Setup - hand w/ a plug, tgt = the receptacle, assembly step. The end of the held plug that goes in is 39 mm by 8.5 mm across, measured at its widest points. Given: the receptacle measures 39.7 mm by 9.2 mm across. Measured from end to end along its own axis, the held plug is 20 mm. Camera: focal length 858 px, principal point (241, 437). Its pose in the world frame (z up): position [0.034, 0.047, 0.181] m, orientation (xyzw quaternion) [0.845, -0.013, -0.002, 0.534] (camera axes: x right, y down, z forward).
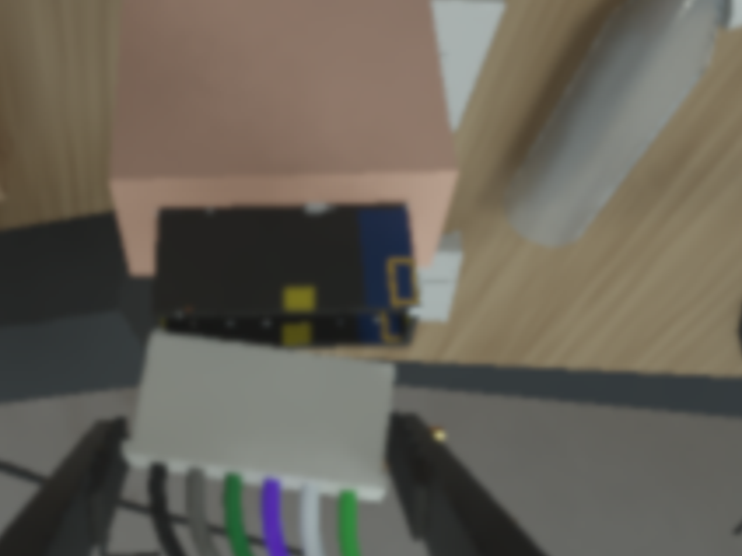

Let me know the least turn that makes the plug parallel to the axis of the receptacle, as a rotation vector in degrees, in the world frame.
[-11, 10, 0]
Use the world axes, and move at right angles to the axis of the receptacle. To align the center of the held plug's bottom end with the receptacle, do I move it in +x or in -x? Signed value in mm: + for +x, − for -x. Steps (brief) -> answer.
Move right ≈ 2.4 mm, along [1.00, 0.03, 0.00]
Move away from the camera ≈ -1.1 mm, along [0.03, -1.00, 0.00]
x: 2.4 × 1.0 + -1.1 × 0.03 = 2.4 mm
=> 2.4
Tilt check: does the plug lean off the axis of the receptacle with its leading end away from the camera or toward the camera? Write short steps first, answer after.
If it were straight, the plug would be seen about 59° from end-on
It's seen about 70° from end-on
Its tail end leans 70 - 59 = 11° away from the camera, so its leading end points toward the camera
=> toward
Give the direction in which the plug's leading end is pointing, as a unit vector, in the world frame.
[0.17, 0.18, -0.97]
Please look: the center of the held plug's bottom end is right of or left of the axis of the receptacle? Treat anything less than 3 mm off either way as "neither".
neither
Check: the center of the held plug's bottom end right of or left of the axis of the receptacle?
left
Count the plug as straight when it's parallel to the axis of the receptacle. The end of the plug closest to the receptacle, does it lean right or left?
It leans right.
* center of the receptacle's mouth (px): (285, 330)
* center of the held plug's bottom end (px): (271, 356)
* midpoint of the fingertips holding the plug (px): (256, 437)
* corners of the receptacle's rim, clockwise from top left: (160, 317), (412, 312), (403, 343), (166, 348)
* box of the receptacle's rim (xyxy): [160, 312, 412, 348]
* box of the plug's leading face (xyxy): [150, 330, 395, 380]
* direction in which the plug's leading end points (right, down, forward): [0.15, -0.96, 0.25]
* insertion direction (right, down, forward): [-0.01, -0.90, 0.43]
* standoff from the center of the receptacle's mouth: 4.0 mm
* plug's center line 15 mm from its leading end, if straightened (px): (274, 439)
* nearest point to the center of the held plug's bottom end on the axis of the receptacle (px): (286, 351)
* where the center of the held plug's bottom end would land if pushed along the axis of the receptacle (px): (271, 334)
